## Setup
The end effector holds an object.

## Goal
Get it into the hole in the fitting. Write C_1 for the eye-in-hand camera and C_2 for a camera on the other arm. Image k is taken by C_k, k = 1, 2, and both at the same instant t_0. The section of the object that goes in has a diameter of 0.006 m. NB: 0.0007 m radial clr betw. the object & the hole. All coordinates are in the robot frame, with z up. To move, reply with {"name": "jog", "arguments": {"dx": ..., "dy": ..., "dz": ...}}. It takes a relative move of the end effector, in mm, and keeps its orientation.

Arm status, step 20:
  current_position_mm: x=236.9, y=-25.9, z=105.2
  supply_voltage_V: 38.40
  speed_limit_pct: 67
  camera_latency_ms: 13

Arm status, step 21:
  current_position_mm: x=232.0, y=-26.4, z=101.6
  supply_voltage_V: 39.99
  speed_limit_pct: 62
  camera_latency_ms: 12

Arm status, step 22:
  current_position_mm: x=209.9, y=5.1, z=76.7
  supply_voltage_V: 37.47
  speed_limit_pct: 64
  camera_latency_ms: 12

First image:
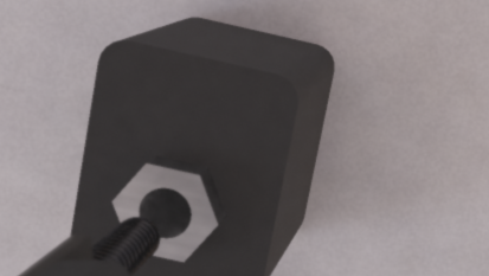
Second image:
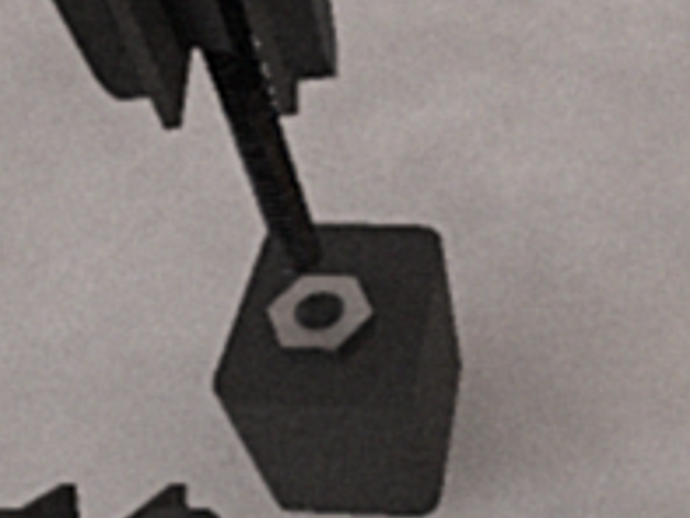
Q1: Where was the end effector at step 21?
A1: x=232.0, y=-26.4, z=101.6

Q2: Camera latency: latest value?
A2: 12 ms

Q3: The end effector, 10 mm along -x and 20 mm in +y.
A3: {"name": "jog", "arguments": {"dx": -10.0, "dy": 20.0, "dz": 0.0}}
